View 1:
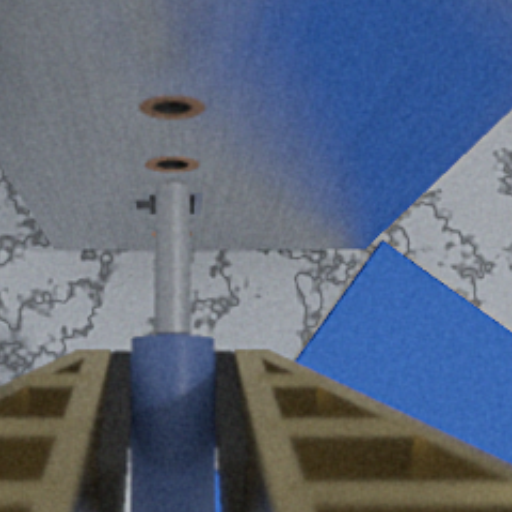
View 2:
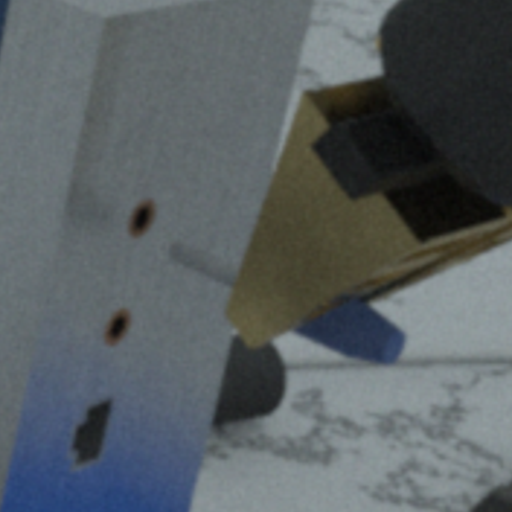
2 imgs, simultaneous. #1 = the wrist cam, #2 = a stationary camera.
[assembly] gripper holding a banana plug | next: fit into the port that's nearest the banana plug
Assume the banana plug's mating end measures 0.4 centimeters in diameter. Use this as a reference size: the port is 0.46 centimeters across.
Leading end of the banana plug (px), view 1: (172, 182)
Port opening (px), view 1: (172, 107)
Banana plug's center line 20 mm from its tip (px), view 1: (172, 357)
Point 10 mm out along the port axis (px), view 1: (172, 194)
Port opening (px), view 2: (142, 218)
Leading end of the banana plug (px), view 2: (174, 249)
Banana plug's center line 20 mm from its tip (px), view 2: (270, 292)
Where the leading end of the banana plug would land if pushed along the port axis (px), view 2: (138, 233)
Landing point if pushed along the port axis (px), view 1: (172, 116)
